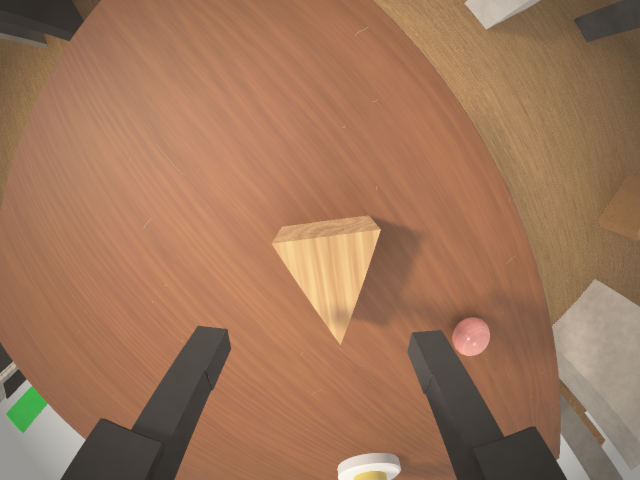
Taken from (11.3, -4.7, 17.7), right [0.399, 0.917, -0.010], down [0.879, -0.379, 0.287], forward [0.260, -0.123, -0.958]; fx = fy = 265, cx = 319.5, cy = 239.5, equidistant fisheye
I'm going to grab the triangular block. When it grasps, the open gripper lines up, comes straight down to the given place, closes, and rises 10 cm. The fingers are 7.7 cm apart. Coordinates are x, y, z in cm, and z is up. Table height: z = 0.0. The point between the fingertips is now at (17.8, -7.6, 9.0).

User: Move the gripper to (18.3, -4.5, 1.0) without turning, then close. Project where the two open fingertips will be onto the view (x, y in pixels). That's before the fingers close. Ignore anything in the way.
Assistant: (309, 259) and (419, 260)

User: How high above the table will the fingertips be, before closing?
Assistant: 1.0 cm

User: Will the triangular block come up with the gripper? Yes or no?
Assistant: No
